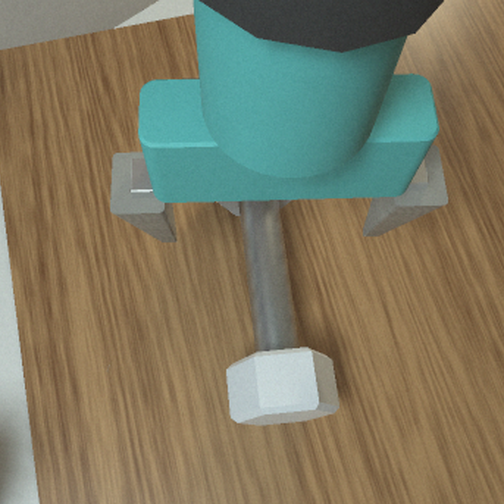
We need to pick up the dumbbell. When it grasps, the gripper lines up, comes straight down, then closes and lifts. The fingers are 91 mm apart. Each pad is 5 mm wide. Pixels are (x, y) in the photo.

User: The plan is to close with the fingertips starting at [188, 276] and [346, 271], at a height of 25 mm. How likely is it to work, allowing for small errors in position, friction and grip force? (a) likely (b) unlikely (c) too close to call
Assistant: a
